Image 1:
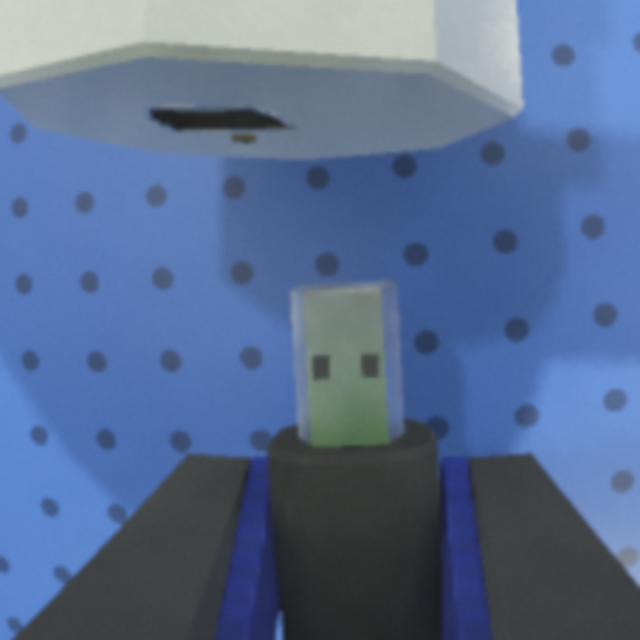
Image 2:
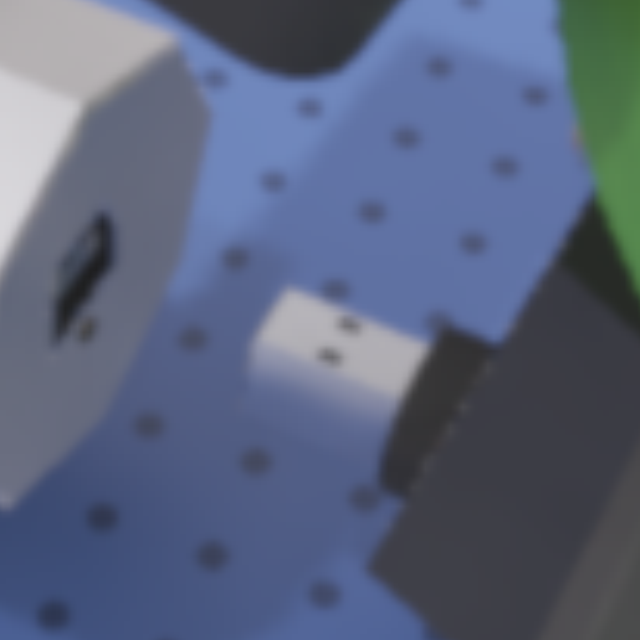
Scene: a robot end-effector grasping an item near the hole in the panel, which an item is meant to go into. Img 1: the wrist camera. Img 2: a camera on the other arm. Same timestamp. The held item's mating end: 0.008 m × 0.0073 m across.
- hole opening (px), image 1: [215, 119]
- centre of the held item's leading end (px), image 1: [344, 285]
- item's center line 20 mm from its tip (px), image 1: [357, 527]
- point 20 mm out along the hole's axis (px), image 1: [211, 418]
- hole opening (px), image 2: [82, 272]
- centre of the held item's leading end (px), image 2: [265, 343]
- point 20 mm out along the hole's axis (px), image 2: [331, 380]
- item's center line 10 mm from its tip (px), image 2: [386, 394]
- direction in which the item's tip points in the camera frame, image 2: [-0.91, -0.35, 0.22]
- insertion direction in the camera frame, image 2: [-0.90, -0.35, 0.27]
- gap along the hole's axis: 11.3 mm
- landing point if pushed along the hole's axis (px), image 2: [134, 287]
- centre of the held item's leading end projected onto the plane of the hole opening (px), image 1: [343, 140]
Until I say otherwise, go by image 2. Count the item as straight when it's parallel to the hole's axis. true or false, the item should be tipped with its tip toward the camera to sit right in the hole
false
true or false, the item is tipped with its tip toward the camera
true
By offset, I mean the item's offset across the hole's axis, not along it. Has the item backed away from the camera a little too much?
Yes
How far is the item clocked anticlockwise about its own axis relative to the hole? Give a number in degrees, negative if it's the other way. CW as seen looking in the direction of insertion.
-6
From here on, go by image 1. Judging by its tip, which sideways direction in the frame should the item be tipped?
Right
